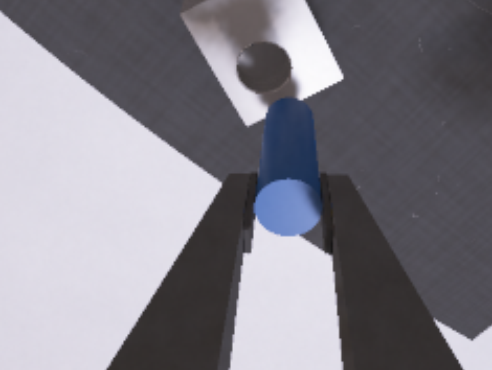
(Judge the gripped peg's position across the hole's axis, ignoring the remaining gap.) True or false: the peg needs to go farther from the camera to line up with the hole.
False

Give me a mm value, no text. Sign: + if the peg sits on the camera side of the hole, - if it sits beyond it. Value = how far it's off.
-18

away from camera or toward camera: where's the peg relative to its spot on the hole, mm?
away from camera, 18 mm

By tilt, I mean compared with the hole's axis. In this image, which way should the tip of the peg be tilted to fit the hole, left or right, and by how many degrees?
Left, 6 degrees

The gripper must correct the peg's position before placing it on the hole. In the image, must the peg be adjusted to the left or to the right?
To the left

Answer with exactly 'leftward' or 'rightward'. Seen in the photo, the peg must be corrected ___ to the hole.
leftward

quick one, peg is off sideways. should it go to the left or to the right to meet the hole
to the left

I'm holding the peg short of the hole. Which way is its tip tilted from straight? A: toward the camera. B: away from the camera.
B

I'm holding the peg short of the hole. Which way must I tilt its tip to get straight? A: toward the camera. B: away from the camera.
A

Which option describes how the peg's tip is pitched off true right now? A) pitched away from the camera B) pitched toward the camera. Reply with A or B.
A
